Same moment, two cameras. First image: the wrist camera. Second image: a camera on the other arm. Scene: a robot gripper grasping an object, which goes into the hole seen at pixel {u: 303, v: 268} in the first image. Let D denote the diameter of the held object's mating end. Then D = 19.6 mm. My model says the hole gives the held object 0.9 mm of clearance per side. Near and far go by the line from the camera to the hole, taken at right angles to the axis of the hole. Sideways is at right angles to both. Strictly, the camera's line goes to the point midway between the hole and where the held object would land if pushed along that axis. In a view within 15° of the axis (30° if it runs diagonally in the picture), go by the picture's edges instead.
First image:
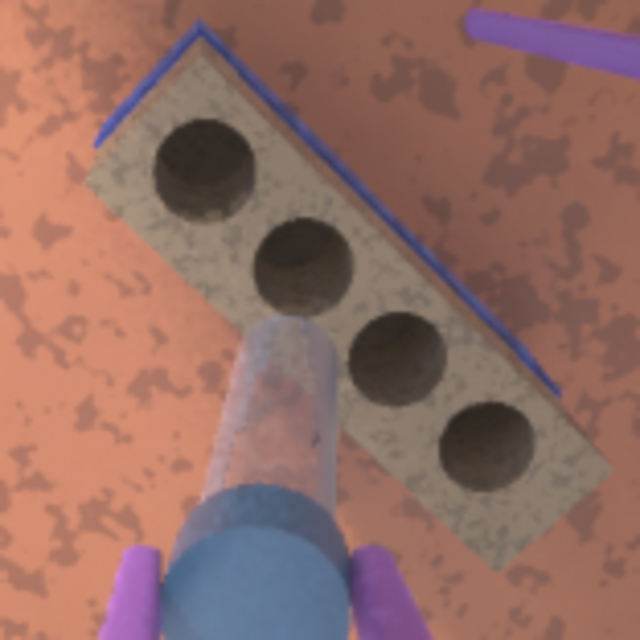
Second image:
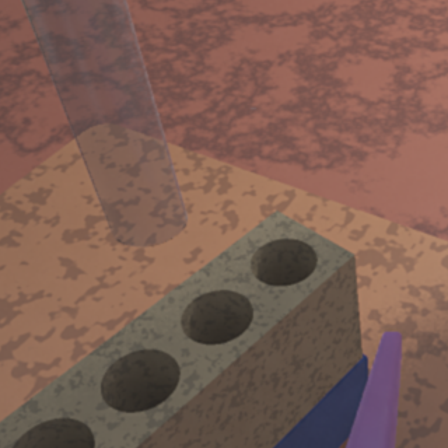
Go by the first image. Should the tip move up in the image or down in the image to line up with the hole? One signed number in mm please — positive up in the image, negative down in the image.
11

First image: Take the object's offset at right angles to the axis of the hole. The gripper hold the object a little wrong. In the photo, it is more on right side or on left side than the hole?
Left side

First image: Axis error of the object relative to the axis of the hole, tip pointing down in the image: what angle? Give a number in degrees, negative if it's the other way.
0

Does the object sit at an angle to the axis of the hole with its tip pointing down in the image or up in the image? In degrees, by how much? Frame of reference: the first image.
0 deg

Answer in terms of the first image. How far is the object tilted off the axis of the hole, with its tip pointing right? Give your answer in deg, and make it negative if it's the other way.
5

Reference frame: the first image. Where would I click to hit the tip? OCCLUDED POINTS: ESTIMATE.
[287, 363]

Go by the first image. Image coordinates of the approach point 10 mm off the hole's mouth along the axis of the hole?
[306, 279]

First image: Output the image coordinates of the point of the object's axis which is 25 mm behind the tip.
[281, 403]

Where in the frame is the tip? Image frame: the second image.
[150, 226]

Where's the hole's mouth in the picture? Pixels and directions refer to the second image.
[217, 316]

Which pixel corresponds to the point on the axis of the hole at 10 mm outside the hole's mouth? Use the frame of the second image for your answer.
[210, 294]

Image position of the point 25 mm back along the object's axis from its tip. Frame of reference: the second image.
[123, 143]

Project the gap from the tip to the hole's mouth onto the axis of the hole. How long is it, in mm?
33 mm

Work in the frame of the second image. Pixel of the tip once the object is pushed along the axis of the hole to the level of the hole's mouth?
[181, 306]

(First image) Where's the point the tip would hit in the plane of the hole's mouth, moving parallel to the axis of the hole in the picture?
[278, 319]
